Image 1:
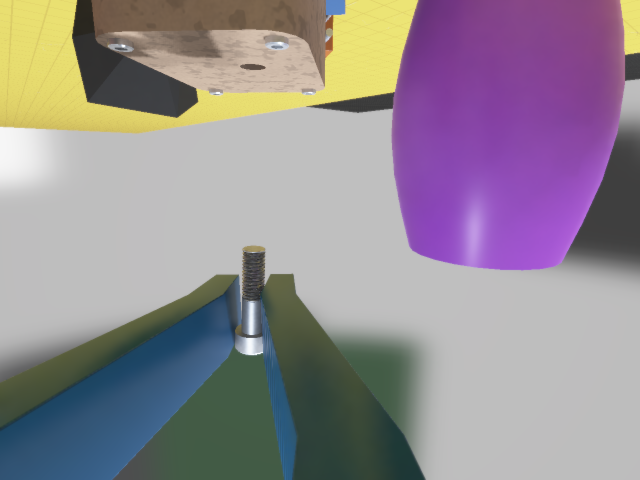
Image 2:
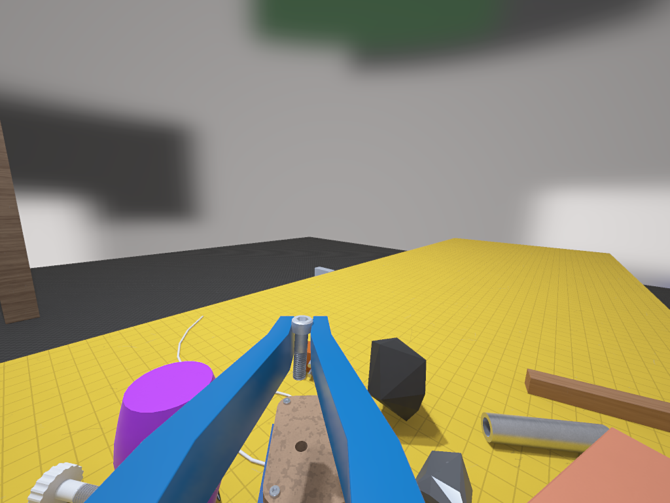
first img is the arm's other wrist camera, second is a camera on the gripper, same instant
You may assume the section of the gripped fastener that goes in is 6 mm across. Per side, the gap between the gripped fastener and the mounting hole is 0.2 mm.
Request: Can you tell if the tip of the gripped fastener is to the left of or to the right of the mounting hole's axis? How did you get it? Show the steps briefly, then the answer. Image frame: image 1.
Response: Leading end at (254, 248), mounting hole at (252, 67)
Gap along the axis ≈ 44.3 mm
Pushed straight in, it lands at (248, 60)
Its miss has a component of 3.8 px to the left
Scale that way ≈ 4.28 px/mm
Offset = 3.8 / 4.28 = 0.9 mm
So: Left
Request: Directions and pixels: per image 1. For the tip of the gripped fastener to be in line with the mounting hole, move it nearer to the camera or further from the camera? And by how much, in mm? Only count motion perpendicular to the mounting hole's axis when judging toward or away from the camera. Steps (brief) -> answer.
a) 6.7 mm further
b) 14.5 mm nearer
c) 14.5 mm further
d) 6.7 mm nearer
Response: Image 1: leading end at (254, 248), mounting hole at (252, 67)
Image 2: leading end at (299, 376), mounting hole at (301, 446)
Let g be the gap along the axis, d the offset away from image 1's camera, and s the offset to the right in image 1
s ≈ -0.9 mm
In image 1 it looks 41.9 mm out along the axis: 0.98 g + 0.21 d = 41.9
In image 2 it looks 25.7 mm out along the axis: 0.69 g + 0.69 d + 0.21 s = 25.7
Solving: g = 44.2 mm, d = -6.7 mm
So: a
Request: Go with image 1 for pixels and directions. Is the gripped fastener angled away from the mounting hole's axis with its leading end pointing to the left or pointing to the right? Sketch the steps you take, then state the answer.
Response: Leading end at (254, 248)
20 mm back along its center line: (252, 320)
If it were straight, that would be at (256, 321)
The difference has a component of 3.2 px to the left
At about 3.82 px/mm, that's 3.2 / 3.82 = 0.8 mm
Its back end leans asin(0.8 / 20) = 2° that way, so its leading end points to the right
So: Right
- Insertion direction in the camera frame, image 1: [0.01, -0.98, -0.21]
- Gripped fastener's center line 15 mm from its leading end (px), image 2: (300, 346)
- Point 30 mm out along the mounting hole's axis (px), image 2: (301, 394)
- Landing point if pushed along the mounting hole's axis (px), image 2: (299, 458)
